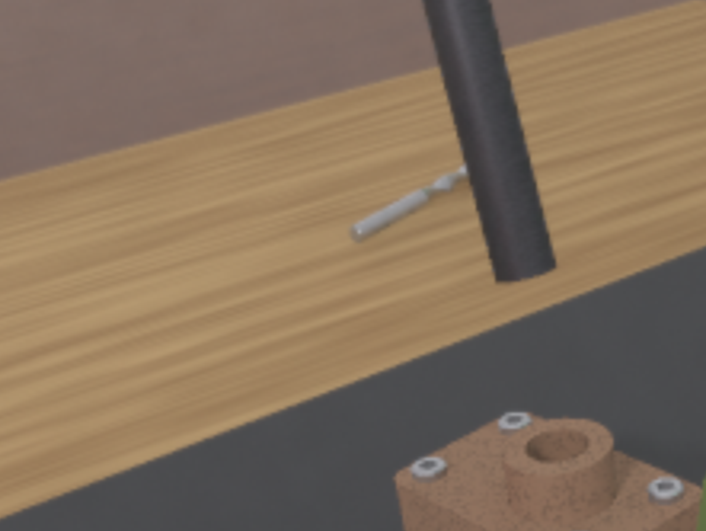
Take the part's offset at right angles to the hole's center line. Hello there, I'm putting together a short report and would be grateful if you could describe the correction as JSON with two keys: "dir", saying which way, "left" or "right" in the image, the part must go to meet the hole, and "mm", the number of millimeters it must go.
{"dir": "right", "mm": 1}

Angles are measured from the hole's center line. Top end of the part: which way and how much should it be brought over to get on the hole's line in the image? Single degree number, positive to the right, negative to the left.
7°

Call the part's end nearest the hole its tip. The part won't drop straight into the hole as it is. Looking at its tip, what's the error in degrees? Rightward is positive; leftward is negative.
+7°

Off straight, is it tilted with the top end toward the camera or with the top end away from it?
Top away

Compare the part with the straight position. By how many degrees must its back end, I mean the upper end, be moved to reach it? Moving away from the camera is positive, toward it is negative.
-13°

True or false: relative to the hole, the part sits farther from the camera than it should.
True

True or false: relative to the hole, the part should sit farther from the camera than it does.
False
